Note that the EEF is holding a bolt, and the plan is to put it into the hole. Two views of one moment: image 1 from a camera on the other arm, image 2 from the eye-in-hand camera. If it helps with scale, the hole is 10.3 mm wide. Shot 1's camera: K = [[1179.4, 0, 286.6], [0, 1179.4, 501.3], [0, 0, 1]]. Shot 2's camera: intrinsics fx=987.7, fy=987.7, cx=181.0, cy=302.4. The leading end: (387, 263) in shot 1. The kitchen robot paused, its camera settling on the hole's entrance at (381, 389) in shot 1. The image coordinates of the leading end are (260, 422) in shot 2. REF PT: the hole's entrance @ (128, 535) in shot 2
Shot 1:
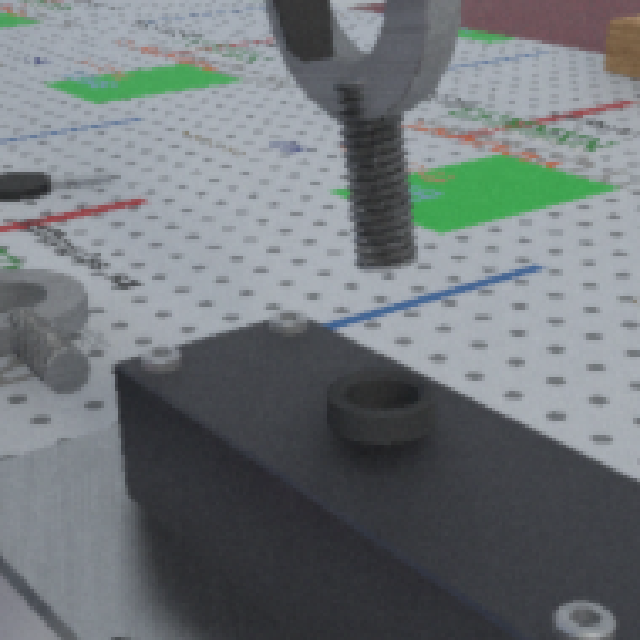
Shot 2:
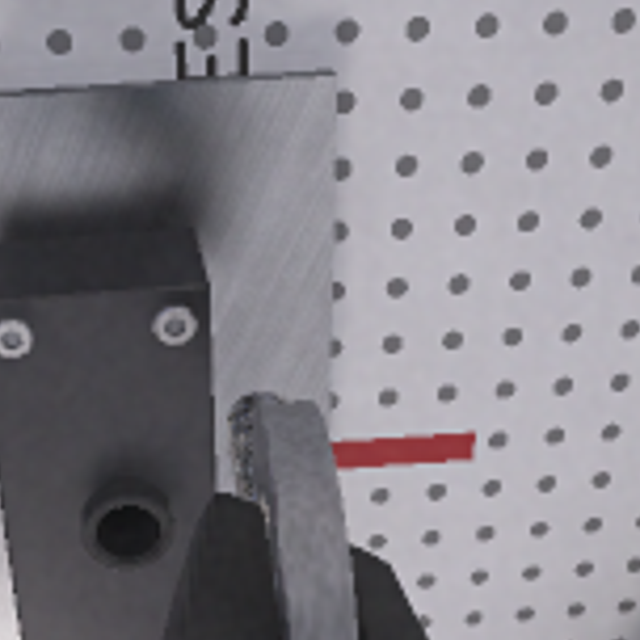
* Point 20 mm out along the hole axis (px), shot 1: (384, 245)
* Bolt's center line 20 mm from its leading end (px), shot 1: (371, 129)
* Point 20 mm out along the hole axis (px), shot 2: (134, 626)
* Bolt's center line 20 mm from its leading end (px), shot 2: (276, 489)
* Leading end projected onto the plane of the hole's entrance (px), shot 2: (253, 396)
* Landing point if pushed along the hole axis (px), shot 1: (386, 306)

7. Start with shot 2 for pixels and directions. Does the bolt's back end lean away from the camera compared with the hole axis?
No

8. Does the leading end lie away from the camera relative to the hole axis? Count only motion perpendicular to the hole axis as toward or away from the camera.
No

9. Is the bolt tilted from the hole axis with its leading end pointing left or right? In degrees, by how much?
Right, 3°

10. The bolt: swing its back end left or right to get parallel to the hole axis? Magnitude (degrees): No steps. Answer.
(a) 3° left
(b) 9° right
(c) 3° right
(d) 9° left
c
